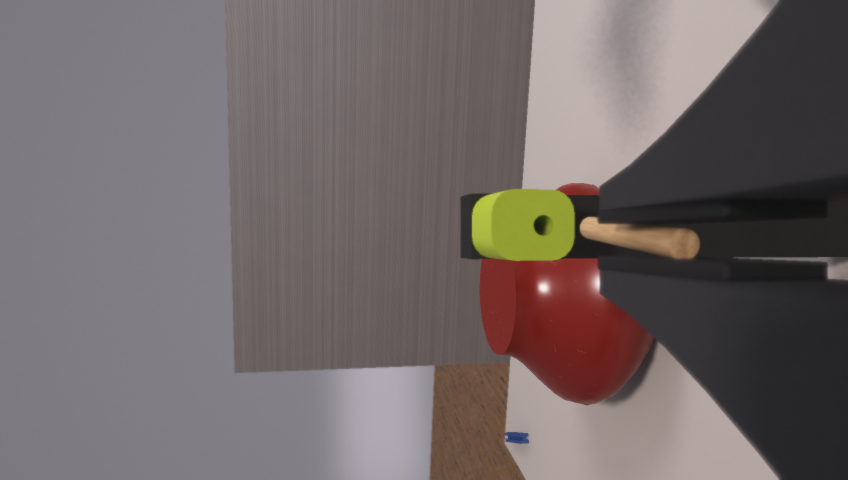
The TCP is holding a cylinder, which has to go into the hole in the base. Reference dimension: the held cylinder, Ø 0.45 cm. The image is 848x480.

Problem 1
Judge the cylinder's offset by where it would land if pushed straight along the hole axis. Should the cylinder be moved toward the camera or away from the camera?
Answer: toward the camera
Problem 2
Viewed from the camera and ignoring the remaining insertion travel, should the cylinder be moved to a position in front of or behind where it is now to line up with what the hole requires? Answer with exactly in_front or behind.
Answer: in_front
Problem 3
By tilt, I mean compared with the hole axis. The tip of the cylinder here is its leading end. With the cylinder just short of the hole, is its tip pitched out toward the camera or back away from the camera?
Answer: Back away from the camera
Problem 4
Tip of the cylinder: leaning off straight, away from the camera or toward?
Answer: Away
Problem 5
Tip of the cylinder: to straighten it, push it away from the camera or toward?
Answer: Toward
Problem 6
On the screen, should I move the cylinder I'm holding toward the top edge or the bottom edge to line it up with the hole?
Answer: top
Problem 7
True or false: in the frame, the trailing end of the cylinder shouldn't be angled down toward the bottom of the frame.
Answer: True
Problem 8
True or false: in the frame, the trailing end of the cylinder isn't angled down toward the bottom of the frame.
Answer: False
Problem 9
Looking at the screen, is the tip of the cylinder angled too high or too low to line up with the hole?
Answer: Too high
